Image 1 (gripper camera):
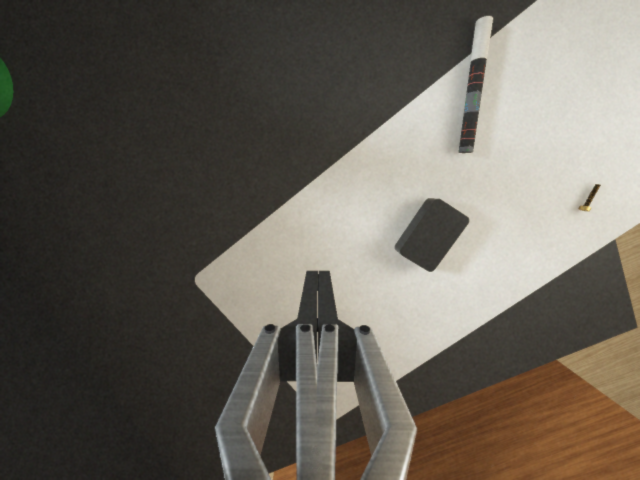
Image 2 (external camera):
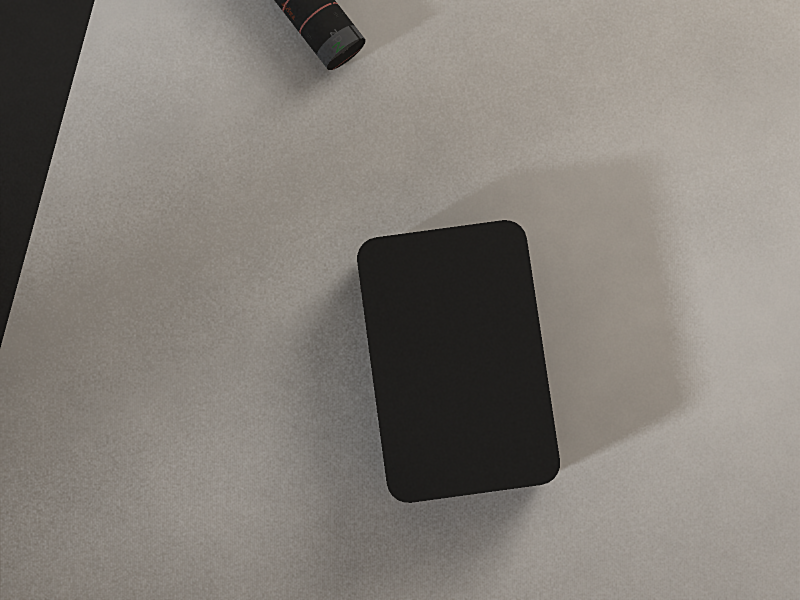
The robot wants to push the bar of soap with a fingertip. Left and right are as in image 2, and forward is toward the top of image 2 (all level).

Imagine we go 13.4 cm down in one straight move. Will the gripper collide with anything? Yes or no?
No
